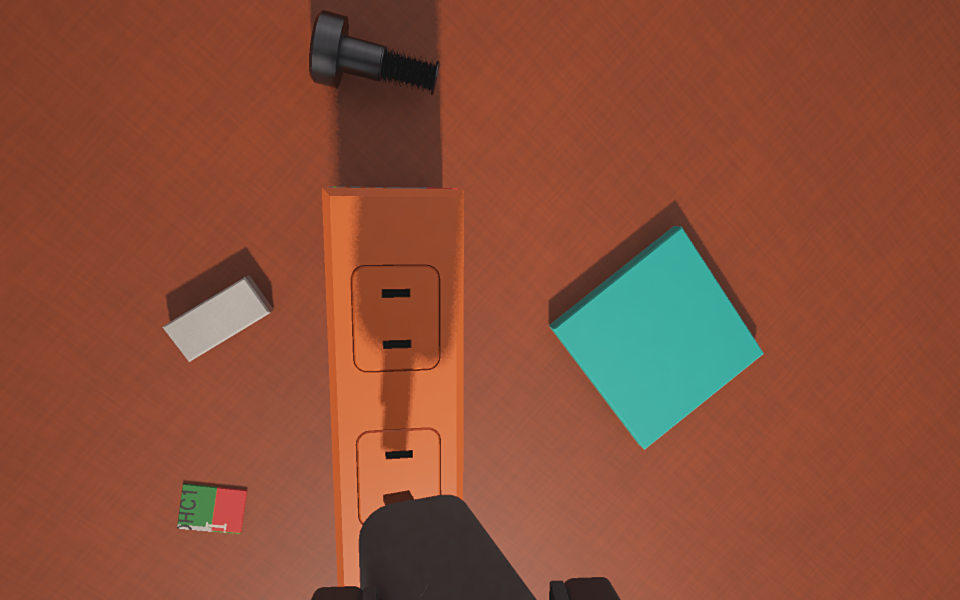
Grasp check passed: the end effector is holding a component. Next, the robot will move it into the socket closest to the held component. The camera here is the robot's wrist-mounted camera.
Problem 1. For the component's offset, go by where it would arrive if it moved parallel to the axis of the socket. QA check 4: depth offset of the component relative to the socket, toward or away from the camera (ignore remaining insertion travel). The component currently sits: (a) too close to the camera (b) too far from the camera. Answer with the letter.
b

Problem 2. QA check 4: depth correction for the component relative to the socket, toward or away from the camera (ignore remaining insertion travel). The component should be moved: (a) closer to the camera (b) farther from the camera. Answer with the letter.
a

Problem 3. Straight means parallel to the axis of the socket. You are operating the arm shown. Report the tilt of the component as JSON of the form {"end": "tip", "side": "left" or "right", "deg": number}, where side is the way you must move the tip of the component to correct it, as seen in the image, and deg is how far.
{"end": "tip", "side": "right", "deg": 12}

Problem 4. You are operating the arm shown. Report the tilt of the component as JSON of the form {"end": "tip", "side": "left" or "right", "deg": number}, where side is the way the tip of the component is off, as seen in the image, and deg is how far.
{"end": "tip", "side": "left", "deg": 12}

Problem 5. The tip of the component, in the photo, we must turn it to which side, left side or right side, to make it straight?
right

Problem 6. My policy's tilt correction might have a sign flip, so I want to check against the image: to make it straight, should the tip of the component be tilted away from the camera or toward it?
The tip should be tilted toward the camera.

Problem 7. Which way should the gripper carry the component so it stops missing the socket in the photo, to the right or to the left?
It should carry it to the right.

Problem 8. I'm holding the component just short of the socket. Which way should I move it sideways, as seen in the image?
Right.
